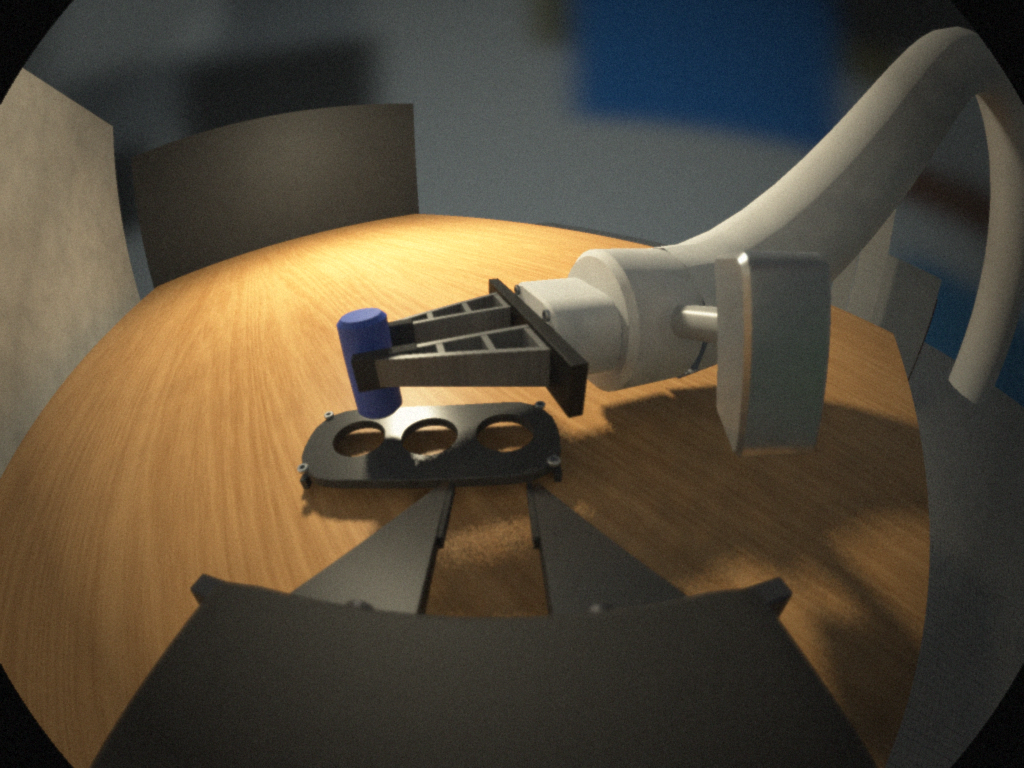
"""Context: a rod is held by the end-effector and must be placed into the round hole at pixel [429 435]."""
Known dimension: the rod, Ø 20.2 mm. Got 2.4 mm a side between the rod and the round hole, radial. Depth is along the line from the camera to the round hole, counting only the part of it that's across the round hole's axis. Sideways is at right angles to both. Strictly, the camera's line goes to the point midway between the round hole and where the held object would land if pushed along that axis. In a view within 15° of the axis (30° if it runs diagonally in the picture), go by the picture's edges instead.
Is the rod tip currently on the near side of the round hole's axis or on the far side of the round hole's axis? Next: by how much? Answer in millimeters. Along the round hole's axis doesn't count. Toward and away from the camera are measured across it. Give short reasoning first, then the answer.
Tip at (380, 408), round hole at (429, 435)
Gap along the axis ≈ 11.0 mm
Pushed straight in, it lands at (386, 428)
Its miss has a component of 16.2 px to the far side
Scale that way ≈ 1.4 px/mm
Offset = 16.2 / 1.4 = 11.6 mm
Final answer: far side, 11.6 mm
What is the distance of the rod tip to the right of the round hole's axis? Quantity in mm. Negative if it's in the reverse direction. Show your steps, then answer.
Tip at (380, 408), round hole at (429, 435)
Gap along the axis ≈ 11.0 mm
Pushed straight in, it lands at (386, 428)
Its miss has a component of 40.2 px left
Scale that way ≈ 2.25 px/mm
Offset = 40.2 / 2.25 = 17.9 mm
Final answer: -17.9
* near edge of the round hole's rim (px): (435, 453)
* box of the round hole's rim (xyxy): [400, 417, 457, 455]
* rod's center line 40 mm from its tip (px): (361, 321)
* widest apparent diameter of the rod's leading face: 37 px
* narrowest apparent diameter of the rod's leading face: 19 px
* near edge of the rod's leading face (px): (382, 418)
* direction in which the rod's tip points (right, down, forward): [0.02, 0.86, 0.50]
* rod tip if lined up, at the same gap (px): (425, 414)
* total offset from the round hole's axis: 21.3 mm
